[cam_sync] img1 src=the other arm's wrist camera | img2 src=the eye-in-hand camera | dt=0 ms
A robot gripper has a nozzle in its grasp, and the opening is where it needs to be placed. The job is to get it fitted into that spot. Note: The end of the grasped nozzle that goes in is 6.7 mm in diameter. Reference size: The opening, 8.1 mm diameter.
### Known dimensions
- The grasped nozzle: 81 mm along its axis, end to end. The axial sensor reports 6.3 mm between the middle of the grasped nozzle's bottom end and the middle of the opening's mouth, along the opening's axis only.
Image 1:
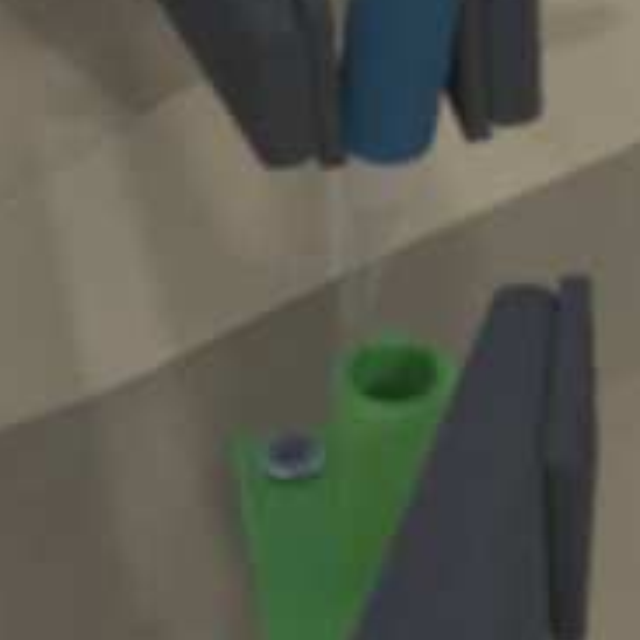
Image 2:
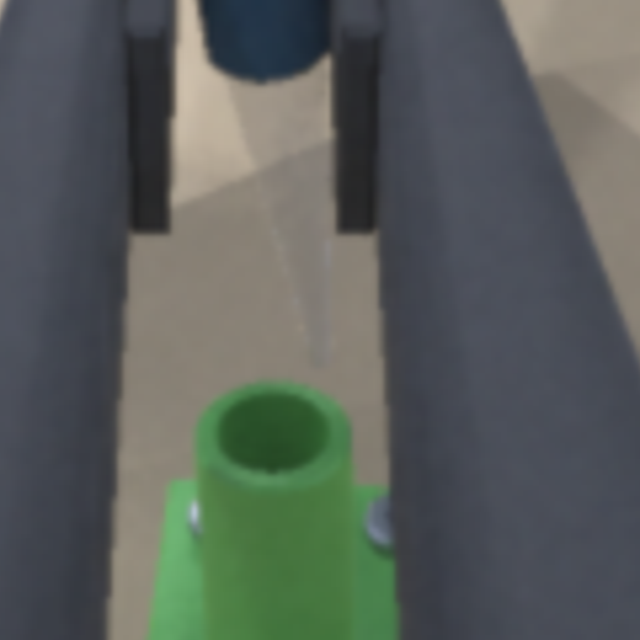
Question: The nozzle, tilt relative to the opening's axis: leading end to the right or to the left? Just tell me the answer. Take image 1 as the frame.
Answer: Left

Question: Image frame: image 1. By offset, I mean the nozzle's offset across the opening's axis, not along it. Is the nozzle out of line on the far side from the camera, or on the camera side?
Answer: On the camera side, 0.9 mm.

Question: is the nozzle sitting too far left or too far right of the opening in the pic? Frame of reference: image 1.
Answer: too far left

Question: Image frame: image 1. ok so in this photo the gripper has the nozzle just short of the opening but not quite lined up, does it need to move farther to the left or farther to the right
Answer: farther to the right

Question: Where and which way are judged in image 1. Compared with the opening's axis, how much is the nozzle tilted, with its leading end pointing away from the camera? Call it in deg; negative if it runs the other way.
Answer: 7

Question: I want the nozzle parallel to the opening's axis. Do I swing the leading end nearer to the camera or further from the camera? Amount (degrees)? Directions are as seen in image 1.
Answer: Nearer, 7°
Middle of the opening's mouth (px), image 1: (394, 373)
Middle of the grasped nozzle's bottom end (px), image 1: (352, 329)
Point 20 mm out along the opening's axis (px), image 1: (386, 203)
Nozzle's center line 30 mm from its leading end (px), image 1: (390, 84)
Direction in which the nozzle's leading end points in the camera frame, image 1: [-0.21, 0.64, 0.74]
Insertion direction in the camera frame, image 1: [-0.06, 0.73, 0.68]
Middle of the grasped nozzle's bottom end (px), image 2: (322, 362)
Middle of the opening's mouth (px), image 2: (273, 432)
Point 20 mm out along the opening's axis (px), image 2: (264, 212)
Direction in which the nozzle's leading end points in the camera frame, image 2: [0.15, 0.89, 0.44]
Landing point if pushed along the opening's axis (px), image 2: (324, 429)
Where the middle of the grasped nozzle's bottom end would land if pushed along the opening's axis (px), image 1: (356, 381)
